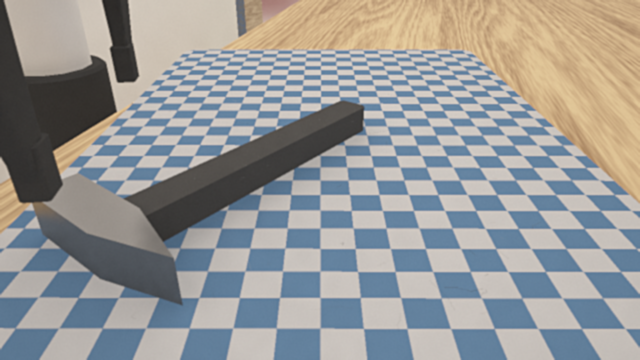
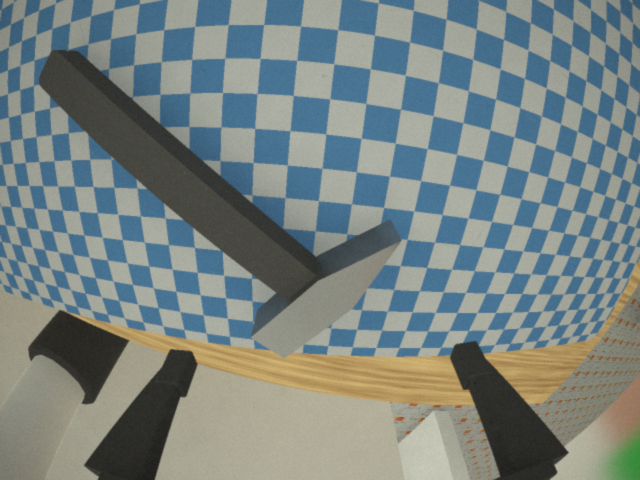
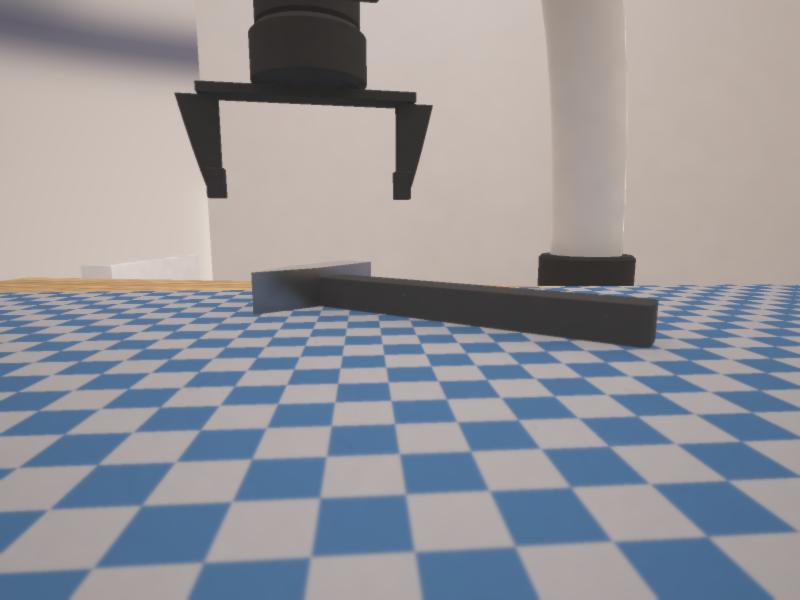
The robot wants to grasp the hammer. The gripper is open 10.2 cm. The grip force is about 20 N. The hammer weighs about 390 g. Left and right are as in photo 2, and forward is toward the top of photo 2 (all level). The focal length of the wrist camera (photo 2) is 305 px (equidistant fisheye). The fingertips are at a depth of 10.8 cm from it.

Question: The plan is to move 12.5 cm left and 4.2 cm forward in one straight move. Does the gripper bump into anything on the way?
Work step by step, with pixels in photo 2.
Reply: Path of the gripper's tip: [323, 361] to [30, 260]
Height above the table: 6.7 cm to 6.7 cm
Nothing is in the way.
Answer: No

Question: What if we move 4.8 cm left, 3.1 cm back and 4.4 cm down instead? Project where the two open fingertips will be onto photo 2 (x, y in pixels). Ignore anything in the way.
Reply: [158, 331] and [328, 336]

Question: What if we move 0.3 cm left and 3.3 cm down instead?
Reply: [209, 306] and [422, 301]

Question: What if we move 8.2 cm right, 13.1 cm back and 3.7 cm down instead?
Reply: [361, 431] and [480, 413]

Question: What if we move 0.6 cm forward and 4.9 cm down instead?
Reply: [221, 278] and [421, 273]
